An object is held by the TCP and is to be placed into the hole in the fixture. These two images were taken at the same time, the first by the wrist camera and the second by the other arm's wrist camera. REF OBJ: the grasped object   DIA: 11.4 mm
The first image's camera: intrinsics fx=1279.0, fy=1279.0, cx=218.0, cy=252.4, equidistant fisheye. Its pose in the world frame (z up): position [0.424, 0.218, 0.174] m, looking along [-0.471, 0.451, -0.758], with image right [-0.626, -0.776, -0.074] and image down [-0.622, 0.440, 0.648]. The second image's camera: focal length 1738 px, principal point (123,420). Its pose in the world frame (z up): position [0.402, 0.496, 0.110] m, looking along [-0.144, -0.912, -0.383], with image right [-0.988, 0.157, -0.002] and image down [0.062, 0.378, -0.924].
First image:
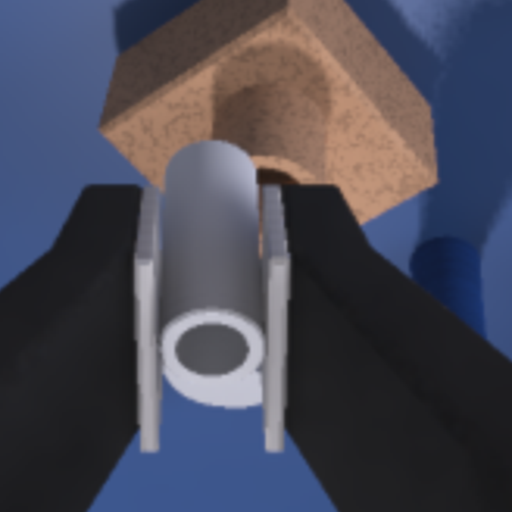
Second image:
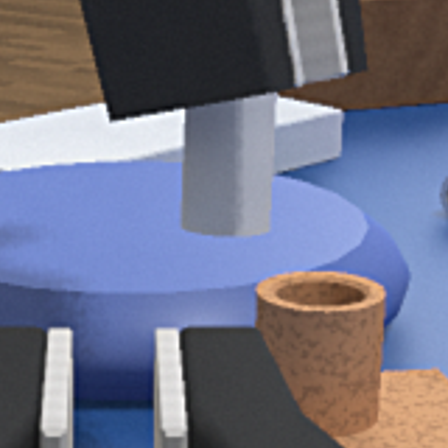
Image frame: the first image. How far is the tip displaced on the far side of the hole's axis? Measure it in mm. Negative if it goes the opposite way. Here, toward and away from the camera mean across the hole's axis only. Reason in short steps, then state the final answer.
The first image: tip at (210,178), hole at (264,205)
The second image: tip at (225,227), hole at (320,290)
Let g be the gap along the axis, d the offset away from the first image's camera, and s the offset to the right in the first image
s ≈ -7.3 mm
In the first image it looks -2.9 mm out along the axis: 0.62 g + 0.78 d + 0.03 s = -2.9
In the second image it looks 7.6 mm out along the axis: 0.95 g - 0.14 d + 0.28 s = 7.6
Solving: g = 8.6 mm, d = -10.3 mm
Answer: -10.3
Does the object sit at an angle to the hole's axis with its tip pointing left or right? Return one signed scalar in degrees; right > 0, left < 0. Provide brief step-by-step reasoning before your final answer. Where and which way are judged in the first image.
Tip at (210,178)
30 mm back along its center line: (212,345)
If it were straight, that would be at (188,348)
The difference has a component of 23.4 px right
At about 9.41 px/mm, that's 23.4 / 9.41 = 2.5 mm
Its tail end leans asin(2.5 / 30) = 5° that way, so its tip points left
Answer: -5
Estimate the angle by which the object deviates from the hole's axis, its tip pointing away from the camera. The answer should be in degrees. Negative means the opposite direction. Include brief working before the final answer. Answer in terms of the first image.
Tip at (210,178)
30 mm back along its center line: (212,345)
If it were straight, that would be at (188,348)
The difference has a component of 4.6 px closer to the camera
At about 6.65 px/mm, that's 4.6 / 6.65 = 0.7 mm
Its tail end leans asin(0.7 / 30) = 1° that way, so its tip points farther from the camera
Answer: +1
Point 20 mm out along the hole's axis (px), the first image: (256,306)
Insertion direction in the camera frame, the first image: [0.07, -0.65, 0.76]
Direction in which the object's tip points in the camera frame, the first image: [-0.01, -0.64, 0.77]
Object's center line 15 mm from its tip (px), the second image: (230,109)
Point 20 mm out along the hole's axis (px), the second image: (327,138)
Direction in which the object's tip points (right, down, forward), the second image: [-0.03, 0.95, 0.31]
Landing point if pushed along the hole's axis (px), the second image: (223,291)
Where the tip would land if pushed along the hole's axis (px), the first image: (215,138)
